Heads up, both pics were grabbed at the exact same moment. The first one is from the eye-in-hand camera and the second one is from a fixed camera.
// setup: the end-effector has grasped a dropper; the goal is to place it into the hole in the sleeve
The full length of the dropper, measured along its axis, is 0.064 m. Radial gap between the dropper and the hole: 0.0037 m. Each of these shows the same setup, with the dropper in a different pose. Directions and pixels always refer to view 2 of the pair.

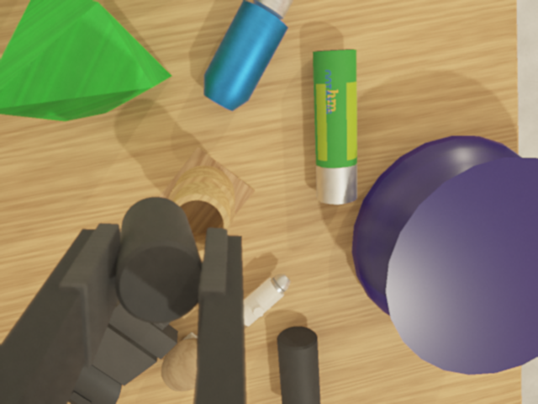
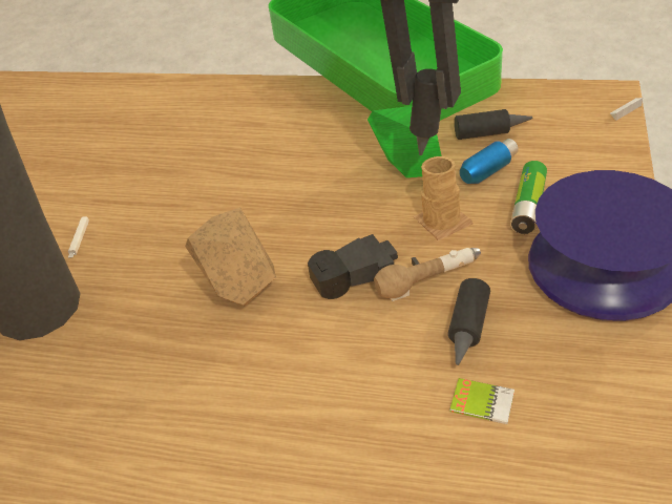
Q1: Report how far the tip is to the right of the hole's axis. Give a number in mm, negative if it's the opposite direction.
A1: -11.8
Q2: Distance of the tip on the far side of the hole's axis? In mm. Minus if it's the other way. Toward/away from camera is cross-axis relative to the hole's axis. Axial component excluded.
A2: 11.5
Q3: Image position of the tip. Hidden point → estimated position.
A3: (420, 154)
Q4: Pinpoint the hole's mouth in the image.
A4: (438, 165)
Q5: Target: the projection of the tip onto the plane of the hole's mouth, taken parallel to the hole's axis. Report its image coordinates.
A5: (421, 158)

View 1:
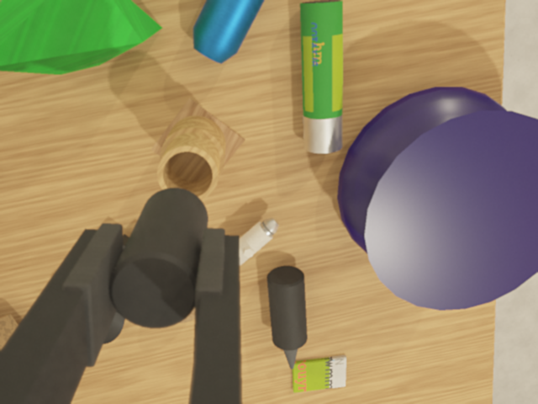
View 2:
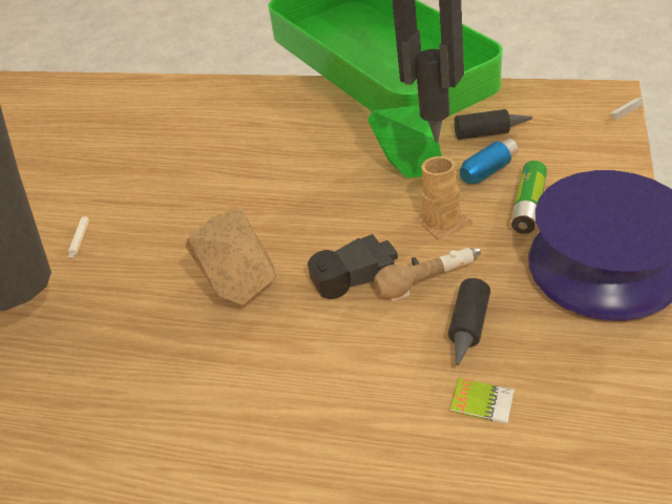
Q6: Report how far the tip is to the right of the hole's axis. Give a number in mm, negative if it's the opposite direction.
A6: 0.0
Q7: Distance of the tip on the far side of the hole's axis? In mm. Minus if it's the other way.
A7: 0.0
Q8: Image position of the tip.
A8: (436, 141)
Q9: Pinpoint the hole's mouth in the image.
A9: (438, 165)
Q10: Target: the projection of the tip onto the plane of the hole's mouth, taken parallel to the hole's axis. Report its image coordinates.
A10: (438, 165)

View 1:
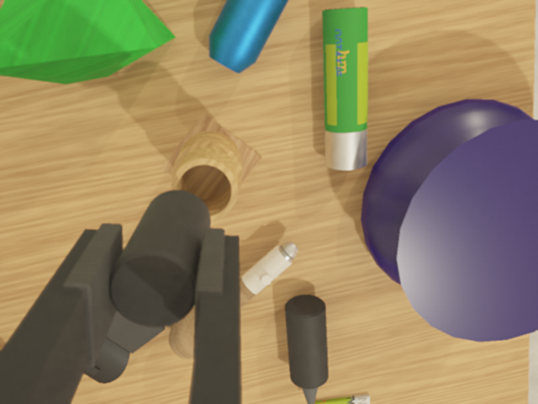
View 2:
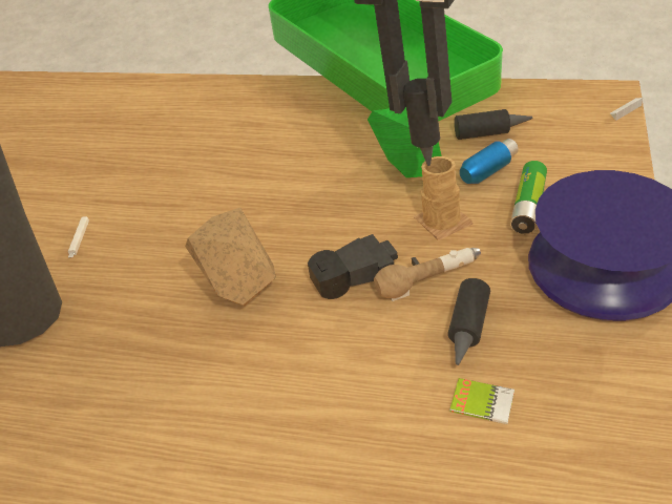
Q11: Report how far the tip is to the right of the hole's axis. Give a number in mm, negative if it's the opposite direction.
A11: -6.5
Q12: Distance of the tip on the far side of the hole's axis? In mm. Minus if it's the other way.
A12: 0.2
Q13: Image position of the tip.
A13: (428, 165)
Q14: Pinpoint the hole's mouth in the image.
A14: (438, 165)
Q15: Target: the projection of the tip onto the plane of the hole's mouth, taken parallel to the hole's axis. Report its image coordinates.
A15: (429, 166)
